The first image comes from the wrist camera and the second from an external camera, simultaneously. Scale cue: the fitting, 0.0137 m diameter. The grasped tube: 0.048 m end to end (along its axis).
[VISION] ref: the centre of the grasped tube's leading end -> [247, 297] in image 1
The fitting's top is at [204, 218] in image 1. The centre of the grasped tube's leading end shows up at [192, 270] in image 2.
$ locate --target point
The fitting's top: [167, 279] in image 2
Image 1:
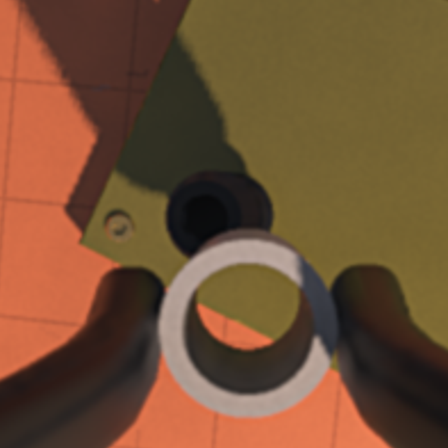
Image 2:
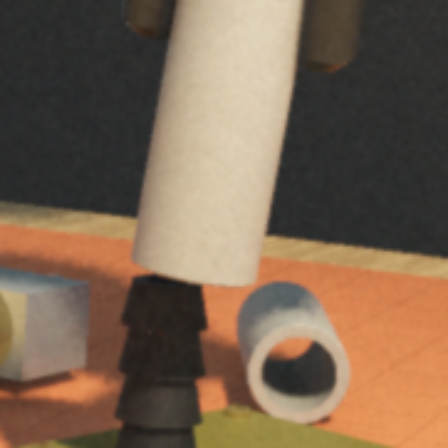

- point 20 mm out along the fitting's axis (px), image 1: [180, 221]
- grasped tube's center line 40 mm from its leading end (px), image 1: [248, 322]
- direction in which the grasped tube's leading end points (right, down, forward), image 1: [0.05, -0.08, 1.00]
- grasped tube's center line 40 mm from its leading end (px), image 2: [242, 2]
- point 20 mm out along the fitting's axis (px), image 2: [175, 149]
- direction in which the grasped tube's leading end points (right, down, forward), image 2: [-0.17, 0.98, 0.12]
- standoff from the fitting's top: 3.6 mm
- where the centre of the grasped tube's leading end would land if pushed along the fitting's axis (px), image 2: [191, 295]
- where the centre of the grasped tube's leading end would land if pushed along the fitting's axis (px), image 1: [251, 295]

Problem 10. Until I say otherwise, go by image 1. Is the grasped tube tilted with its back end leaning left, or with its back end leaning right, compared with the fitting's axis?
right

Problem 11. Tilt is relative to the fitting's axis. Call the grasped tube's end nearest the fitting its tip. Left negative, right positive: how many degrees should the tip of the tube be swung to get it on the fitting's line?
7°

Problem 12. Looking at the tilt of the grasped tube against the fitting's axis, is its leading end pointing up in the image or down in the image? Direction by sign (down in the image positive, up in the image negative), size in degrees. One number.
0

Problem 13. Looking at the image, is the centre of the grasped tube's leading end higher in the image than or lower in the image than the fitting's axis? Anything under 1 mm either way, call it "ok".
lower

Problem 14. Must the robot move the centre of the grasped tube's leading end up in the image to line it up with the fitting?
yes

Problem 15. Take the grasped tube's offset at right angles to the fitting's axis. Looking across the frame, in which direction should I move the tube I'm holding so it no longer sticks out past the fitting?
To the left.

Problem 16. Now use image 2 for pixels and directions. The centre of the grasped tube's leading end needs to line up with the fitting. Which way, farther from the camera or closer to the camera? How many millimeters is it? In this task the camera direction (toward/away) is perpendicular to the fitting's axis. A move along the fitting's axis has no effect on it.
farther, 12.0 mm
